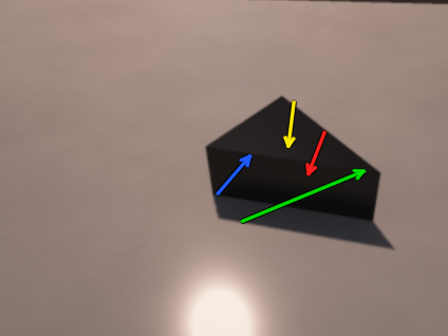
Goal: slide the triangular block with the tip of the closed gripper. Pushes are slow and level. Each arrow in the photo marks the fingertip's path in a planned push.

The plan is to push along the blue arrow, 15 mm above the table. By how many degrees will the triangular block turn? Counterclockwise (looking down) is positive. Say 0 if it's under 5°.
-27
